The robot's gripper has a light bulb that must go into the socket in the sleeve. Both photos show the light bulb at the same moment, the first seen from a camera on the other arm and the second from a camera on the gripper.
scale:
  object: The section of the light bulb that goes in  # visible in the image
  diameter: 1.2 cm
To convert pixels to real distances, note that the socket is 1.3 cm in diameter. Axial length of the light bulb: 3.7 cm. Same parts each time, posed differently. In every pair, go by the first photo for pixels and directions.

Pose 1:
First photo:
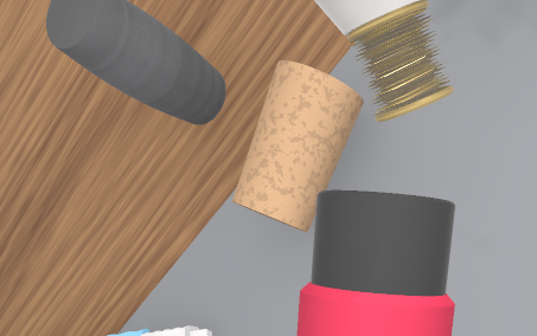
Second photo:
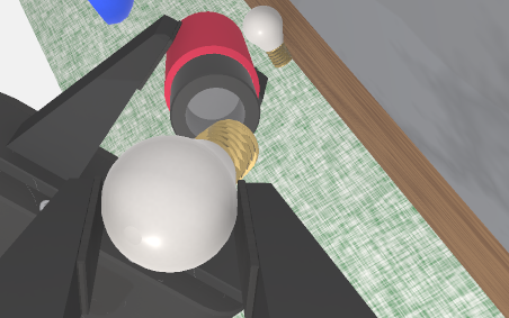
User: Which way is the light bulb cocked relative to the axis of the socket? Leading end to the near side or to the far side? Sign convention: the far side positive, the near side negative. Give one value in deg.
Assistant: 15
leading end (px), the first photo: (415, 107)

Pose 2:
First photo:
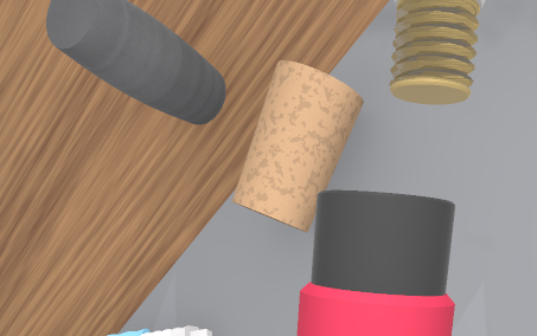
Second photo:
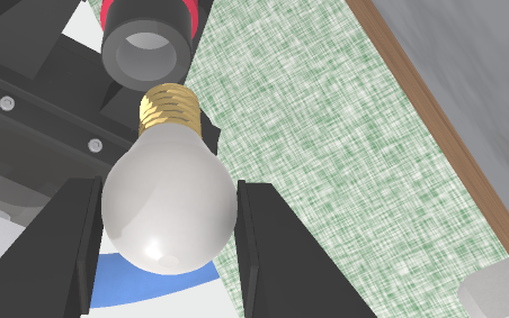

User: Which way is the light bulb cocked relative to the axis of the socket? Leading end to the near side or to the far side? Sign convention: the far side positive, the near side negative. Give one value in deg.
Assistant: -1
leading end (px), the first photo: (429, 95)

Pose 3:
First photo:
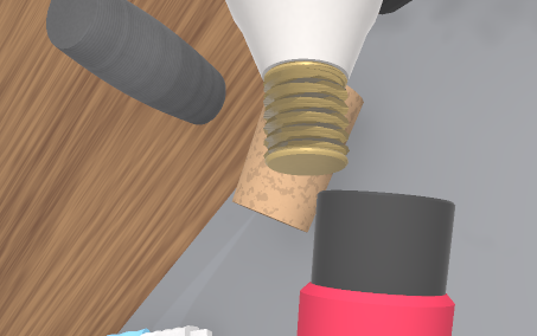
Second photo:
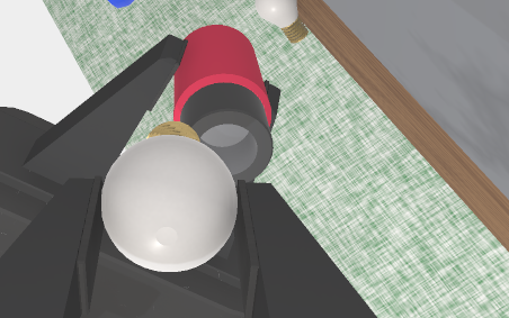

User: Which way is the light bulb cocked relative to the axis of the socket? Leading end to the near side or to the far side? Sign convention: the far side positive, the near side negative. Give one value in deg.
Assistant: -9
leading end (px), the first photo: (306, 165)
